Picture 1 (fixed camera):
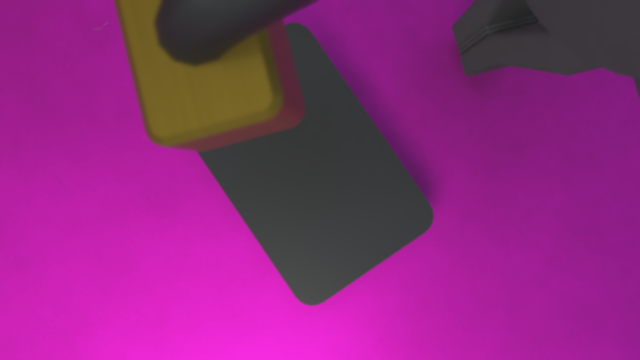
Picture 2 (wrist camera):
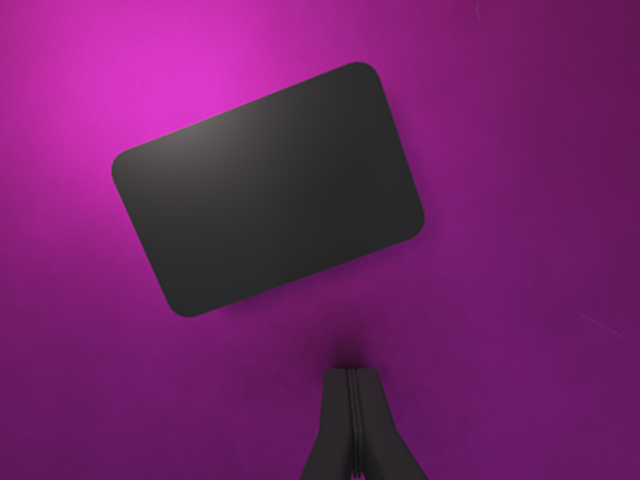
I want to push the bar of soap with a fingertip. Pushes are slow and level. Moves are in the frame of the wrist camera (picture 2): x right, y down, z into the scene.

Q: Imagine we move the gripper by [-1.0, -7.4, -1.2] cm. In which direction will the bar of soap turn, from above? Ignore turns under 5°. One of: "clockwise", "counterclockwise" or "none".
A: counterclockwise

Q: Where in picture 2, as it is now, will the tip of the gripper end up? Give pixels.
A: [324, 186]

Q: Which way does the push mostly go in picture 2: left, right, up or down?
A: up

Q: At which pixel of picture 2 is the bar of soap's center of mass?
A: [273, 193]

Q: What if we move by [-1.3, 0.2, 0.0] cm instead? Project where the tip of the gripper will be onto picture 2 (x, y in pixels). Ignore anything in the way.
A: [316, 395]

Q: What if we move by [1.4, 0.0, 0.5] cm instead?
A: [386, 385]
